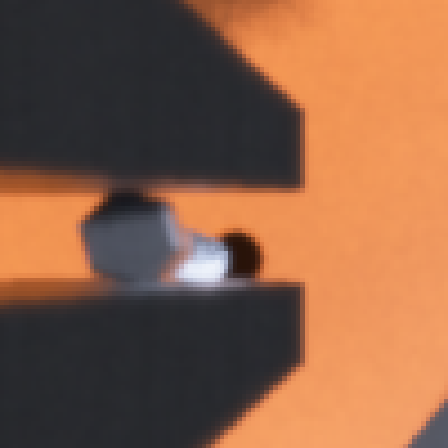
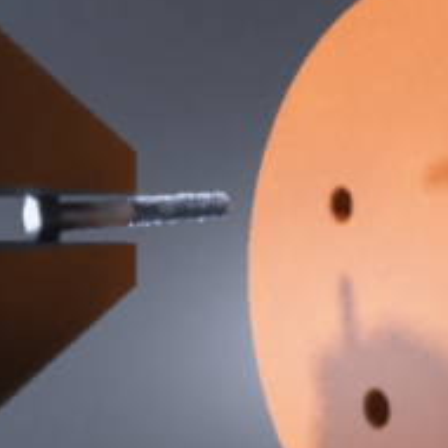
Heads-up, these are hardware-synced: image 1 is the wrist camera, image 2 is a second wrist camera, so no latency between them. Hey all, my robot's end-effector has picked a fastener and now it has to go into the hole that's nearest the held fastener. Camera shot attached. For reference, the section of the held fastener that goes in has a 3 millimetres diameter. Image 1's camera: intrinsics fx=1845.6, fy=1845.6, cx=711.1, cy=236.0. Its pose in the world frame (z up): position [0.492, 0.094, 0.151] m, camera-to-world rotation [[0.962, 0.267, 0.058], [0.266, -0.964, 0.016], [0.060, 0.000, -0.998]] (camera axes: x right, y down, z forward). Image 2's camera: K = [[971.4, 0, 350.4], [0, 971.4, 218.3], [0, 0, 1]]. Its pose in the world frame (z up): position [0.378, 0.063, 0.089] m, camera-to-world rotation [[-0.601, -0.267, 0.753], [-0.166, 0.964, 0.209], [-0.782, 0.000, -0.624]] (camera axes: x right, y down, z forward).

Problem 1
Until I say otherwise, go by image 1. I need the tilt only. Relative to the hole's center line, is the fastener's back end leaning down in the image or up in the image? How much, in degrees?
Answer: 4.1° up
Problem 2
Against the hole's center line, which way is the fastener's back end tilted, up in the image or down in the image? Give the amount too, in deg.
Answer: 4.1° up
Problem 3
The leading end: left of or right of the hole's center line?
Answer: right
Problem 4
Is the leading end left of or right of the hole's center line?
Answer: right
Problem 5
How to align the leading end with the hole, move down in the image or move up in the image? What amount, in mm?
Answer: 0 mm
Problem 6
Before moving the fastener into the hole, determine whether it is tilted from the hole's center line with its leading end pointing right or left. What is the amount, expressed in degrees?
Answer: 1.6° left
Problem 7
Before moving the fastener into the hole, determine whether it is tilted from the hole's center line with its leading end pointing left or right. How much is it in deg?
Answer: 1.6° left
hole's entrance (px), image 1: (231, 258)
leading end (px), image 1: (204, 260)
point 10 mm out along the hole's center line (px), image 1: (200, 260)
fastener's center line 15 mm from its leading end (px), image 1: (154, 244)
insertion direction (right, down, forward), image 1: [-0.06, 0.00, 1.00]
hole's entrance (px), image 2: (340, 205)
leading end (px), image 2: (223, 205)
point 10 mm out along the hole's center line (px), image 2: (271, 204)
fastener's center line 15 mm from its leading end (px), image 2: (95, 214)
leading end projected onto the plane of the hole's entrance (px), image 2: (333, 206)
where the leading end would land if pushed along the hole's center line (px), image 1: (251, 257)
